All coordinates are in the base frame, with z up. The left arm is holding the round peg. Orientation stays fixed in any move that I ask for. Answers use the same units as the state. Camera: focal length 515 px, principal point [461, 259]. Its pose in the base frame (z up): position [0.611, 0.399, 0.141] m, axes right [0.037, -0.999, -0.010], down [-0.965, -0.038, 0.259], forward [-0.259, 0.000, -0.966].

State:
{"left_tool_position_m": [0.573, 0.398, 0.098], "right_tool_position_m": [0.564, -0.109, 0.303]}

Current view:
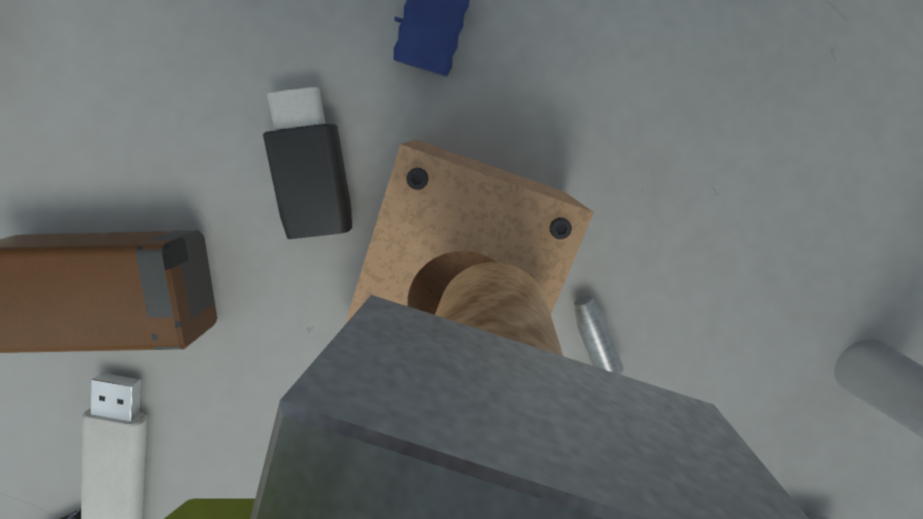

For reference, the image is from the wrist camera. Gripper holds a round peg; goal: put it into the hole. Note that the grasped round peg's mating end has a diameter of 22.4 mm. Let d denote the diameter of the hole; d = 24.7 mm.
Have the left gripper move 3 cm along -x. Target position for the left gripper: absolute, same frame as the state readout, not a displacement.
[0.543, 0.398, 0.098]
